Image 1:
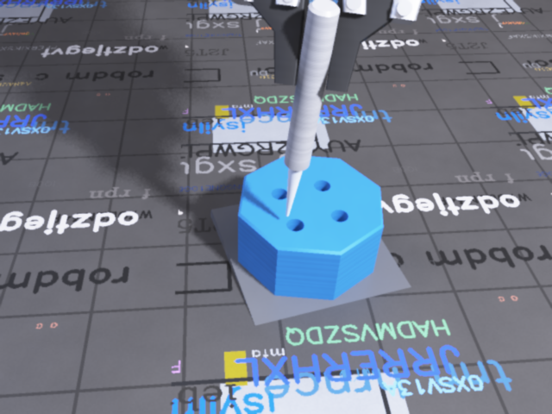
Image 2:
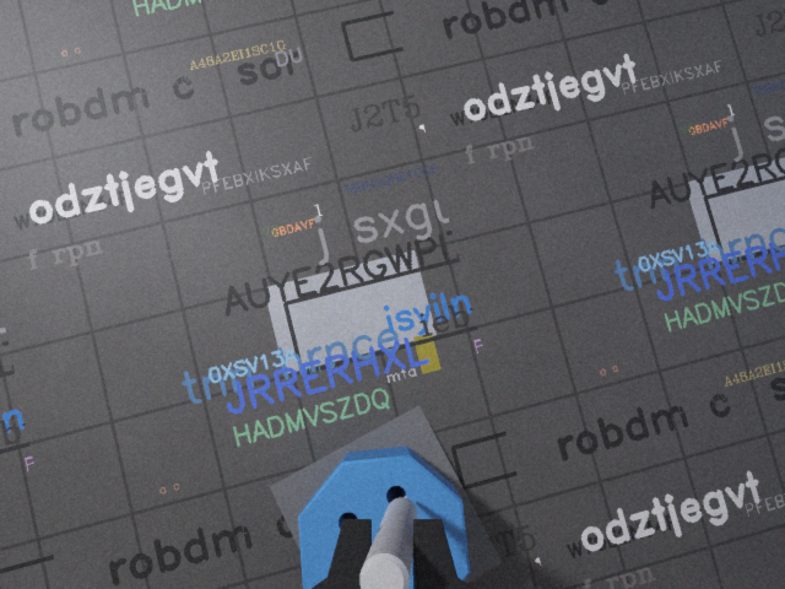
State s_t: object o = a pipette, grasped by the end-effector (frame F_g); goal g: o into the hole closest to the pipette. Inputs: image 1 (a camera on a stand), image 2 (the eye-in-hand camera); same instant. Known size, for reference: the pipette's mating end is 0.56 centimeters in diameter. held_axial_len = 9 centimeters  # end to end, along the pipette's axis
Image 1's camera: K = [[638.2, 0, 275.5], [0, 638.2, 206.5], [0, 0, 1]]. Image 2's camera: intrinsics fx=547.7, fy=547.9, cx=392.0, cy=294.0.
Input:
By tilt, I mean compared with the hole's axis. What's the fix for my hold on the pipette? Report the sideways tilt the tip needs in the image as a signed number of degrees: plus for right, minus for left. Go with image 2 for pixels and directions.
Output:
-4°

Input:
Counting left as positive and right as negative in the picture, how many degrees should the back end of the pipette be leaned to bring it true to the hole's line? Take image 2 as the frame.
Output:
-4°

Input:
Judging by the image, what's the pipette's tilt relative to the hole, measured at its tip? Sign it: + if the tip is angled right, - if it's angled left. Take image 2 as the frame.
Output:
4°

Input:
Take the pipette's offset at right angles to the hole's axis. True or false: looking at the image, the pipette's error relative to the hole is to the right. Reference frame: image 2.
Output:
True

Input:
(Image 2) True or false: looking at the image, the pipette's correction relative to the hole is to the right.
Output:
False

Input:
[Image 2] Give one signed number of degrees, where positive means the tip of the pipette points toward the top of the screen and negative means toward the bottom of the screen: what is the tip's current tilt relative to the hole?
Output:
-2
